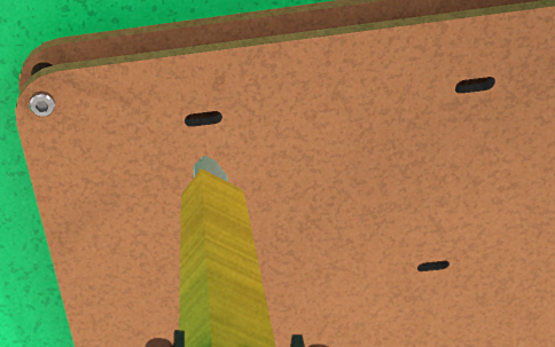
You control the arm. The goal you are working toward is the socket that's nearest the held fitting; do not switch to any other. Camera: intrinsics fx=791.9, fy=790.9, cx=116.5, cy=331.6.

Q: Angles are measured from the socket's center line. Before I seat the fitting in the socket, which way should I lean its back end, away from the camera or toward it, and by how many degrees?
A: Away from the camera, by 3 degrees.
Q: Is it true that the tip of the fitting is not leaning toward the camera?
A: Yes
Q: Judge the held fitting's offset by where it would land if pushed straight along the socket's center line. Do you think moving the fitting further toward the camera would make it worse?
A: No
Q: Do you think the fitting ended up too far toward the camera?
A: No
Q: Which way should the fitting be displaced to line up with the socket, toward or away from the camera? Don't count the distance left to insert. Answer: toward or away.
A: toward
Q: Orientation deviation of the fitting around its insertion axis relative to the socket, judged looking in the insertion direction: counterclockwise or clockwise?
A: clockwise
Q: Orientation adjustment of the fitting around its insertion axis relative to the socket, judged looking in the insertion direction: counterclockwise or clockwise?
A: counterclockwise
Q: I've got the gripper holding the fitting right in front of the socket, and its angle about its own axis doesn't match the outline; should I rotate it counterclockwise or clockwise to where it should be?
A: Rotate it 37° counterclockwise.
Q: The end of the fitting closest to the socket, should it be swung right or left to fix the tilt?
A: It should be swung left.
